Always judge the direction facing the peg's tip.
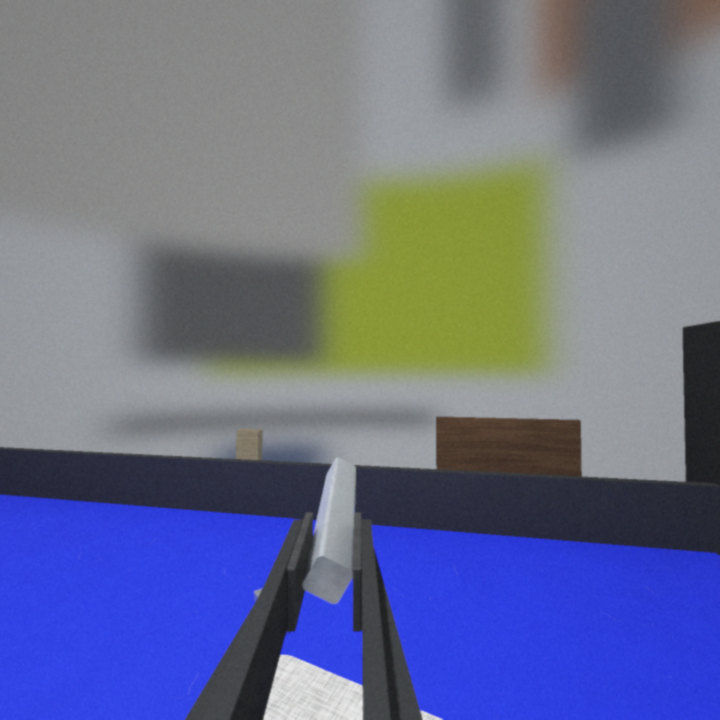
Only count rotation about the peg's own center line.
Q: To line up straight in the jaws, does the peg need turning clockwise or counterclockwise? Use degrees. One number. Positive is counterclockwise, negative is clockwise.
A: -29
